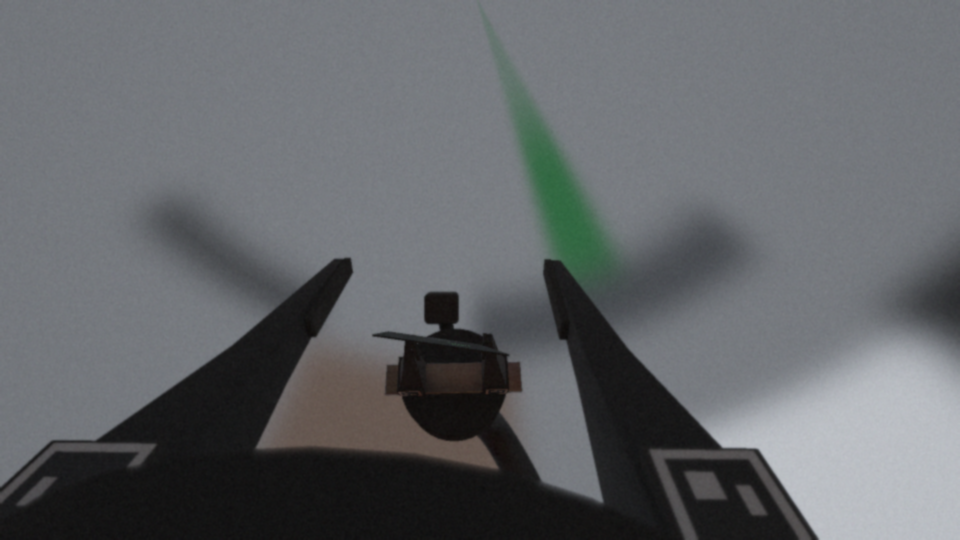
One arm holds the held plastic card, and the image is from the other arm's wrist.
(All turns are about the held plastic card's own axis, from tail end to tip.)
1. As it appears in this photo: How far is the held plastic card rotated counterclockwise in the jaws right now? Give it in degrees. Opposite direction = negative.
-10
